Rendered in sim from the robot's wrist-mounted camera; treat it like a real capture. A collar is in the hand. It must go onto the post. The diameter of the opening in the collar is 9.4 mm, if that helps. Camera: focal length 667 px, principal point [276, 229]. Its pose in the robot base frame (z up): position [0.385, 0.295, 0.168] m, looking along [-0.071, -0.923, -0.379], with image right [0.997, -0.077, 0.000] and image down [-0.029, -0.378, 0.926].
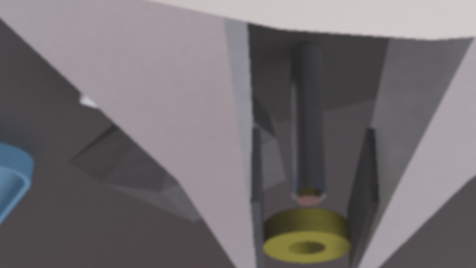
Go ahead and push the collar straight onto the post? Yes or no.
No. Shift the collar 0.7 mm right. Then slide it straight on.

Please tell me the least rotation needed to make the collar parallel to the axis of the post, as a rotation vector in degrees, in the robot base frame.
[0, 0, 0]

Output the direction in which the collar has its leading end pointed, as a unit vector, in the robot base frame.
[0.00, 0.00, -1.00]
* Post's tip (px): [308, 200]
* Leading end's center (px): [306, 224]
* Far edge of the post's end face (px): [308, 205]
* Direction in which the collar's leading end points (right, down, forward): [0.00, -0.93, 0.38]
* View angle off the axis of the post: 65.3°
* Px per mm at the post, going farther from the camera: 1.7
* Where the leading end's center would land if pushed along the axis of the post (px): [305, 201]
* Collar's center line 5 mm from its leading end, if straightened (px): [306, 243]
